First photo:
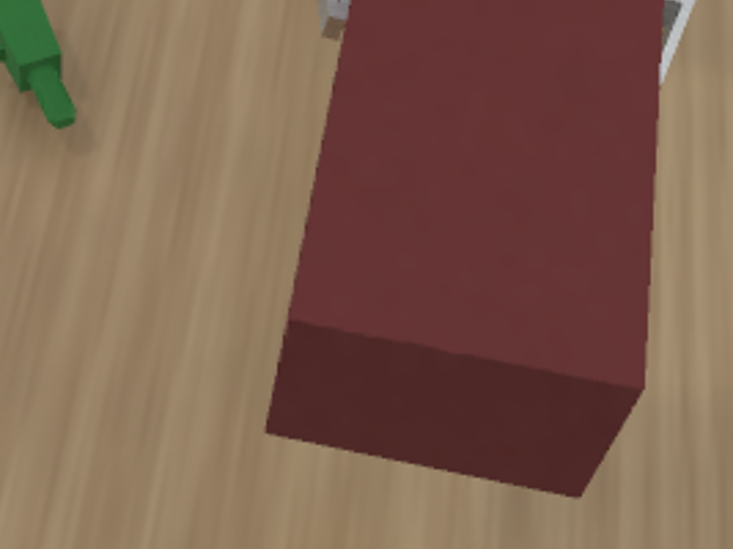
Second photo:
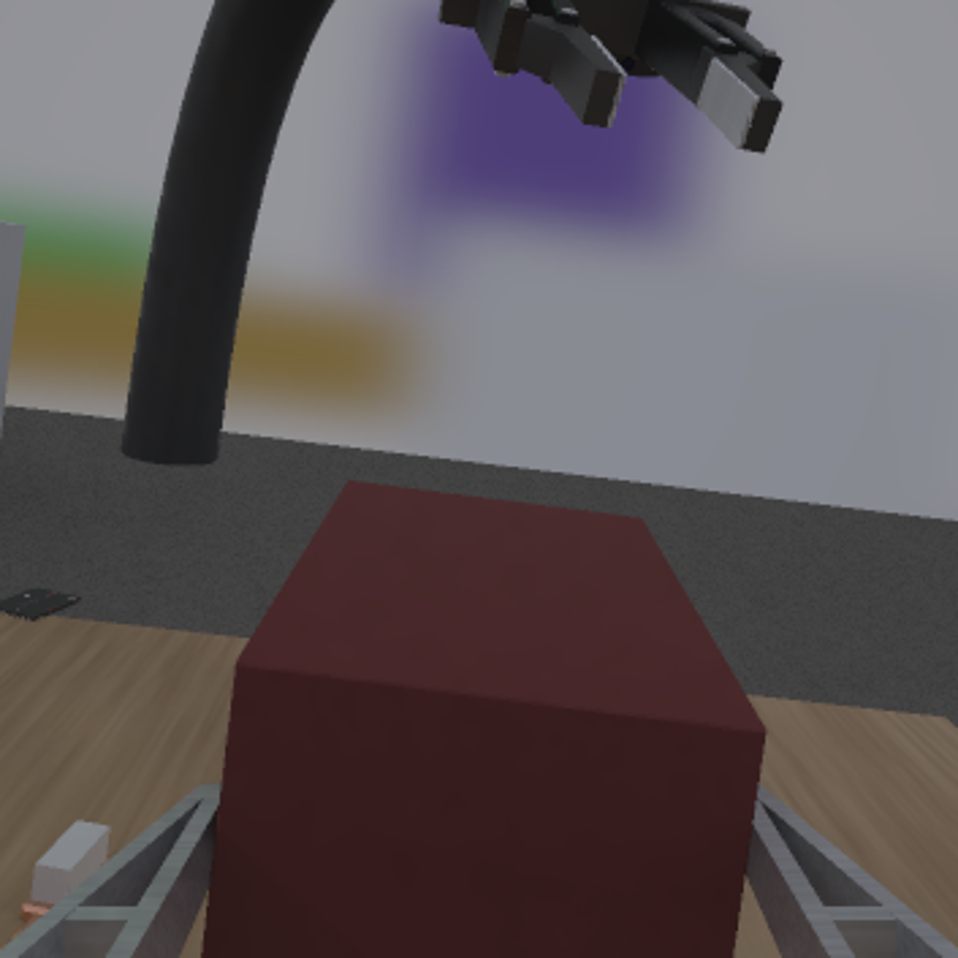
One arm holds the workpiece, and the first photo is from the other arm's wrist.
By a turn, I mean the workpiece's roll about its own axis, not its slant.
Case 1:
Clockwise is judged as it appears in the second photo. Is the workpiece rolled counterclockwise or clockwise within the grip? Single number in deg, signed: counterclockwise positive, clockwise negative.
-7
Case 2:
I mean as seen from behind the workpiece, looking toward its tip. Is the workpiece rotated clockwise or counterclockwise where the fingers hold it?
clockwise
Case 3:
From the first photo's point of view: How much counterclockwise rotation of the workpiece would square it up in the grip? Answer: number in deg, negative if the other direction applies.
-7
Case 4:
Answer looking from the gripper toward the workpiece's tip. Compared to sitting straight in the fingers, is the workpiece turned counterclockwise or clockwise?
clockwise
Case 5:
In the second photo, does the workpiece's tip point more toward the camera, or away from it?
away
